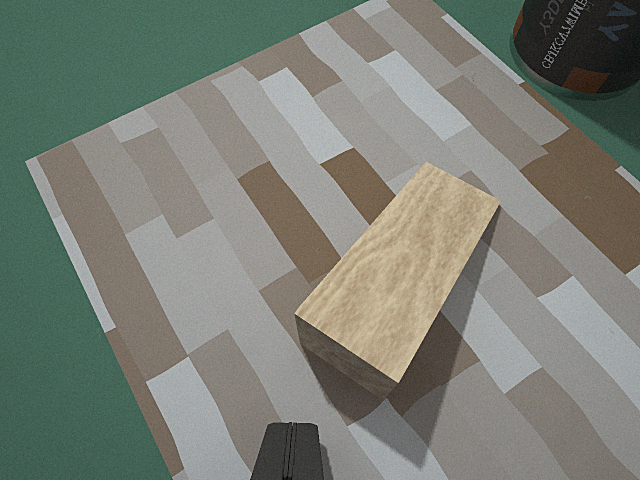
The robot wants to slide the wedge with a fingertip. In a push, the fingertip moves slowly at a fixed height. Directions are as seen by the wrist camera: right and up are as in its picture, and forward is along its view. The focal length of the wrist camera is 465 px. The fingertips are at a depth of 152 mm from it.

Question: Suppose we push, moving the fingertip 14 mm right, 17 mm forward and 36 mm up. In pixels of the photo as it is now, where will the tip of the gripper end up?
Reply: [333, 308]

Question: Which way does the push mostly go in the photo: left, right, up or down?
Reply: up

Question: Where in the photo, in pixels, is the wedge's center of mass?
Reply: [393, 284]

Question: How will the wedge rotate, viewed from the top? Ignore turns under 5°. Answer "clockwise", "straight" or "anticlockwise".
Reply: clockwise
